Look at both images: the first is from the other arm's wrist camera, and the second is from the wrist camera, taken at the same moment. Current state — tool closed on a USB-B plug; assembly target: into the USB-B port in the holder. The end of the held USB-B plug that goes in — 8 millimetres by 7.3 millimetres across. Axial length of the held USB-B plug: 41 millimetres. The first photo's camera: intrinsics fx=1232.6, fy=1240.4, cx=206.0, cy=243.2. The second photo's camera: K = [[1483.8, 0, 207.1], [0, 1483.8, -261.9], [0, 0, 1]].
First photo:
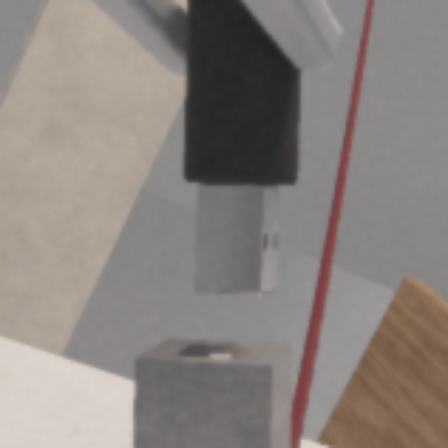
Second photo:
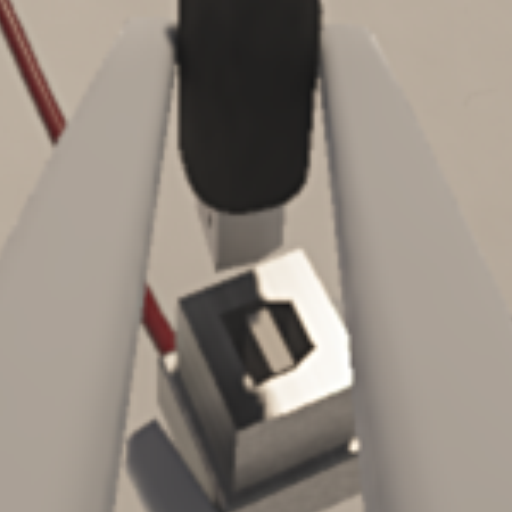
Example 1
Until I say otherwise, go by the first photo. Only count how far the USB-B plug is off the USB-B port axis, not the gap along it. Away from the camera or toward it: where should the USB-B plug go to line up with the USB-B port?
Toward it
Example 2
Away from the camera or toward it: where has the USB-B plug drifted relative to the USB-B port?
Away from it
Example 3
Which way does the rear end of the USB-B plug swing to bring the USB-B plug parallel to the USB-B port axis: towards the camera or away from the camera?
towards
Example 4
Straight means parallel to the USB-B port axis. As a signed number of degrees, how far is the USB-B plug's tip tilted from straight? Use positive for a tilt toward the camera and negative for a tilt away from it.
+2.0°
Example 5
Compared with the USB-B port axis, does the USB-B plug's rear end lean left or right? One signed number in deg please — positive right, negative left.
0.5
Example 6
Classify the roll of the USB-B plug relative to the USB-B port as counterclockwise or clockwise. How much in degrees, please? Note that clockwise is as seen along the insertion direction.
clockwise, 9.0 degrees
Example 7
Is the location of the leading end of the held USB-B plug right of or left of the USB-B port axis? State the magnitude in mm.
right, 2.1 mm
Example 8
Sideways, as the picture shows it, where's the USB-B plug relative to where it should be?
Too far right
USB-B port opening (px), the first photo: x=217, y=351
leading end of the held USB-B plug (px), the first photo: x=237, y=291
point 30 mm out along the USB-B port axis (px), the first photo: x=222, y=62
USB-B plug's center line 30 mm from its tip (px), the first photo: x=245, y=20
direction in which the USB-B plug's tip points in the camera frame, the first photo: [-0.03, 1.00, 0.04]
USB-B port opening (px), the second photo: x=270, y=336
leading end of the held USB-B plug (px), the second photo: x=240, y=231
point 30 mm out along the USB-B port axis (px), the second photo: x=287, y=159
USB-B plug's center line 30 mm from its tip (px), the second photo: x=248, y=34
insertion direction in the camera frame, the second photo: [-0.02, 0.77, 0.64]
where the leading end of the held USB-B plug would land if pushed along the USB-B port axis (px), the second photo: x=238, y=260
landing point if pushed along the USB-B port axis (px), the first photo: x=236, y=339
